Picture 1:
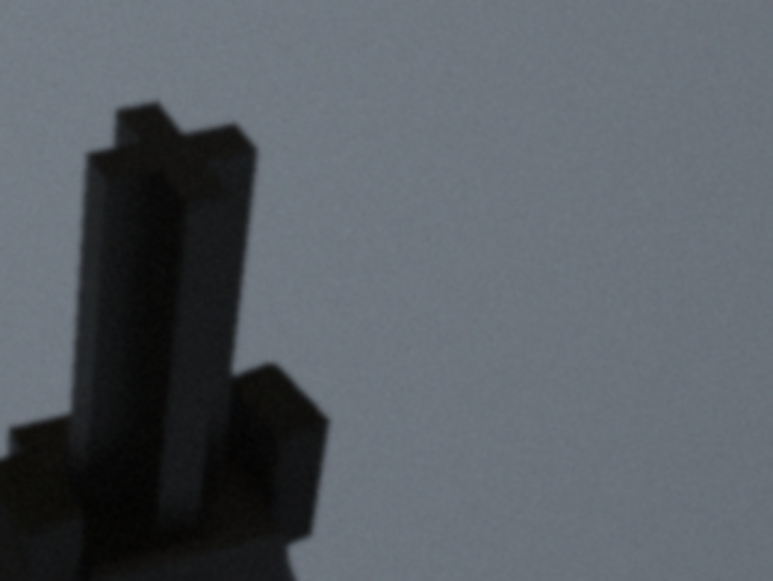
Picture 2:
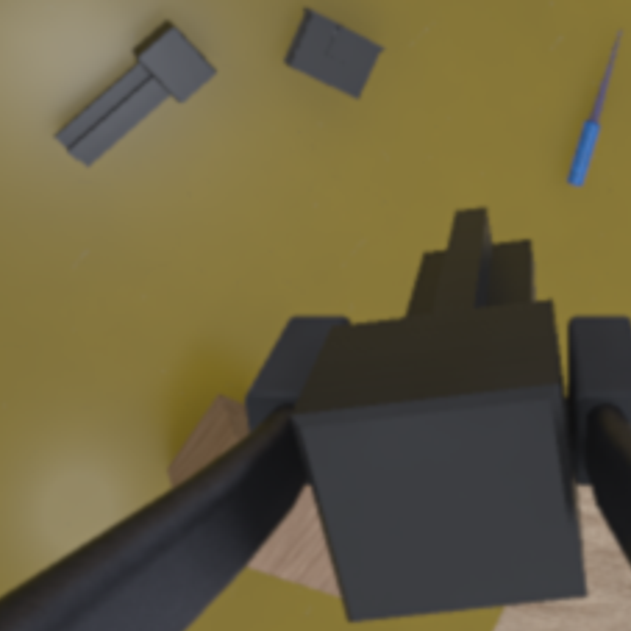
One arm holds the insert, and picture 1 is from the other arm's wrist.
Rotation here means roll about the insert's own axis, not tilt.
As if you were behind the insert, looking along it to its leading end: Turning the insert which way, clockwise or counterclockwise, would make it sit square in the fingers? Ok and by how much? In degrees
clockwise, 8°
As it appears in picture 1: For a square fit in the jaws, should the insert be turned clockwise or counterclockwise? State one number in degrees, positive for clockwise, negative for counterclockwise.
-8
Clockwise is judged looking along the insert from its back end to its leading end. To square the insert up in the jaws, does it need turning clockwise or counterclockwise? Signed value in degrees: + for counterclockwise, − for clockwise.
-8
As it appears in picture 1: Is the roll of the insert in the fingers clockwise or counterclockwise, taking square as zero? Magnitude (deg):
clockwise, 8°
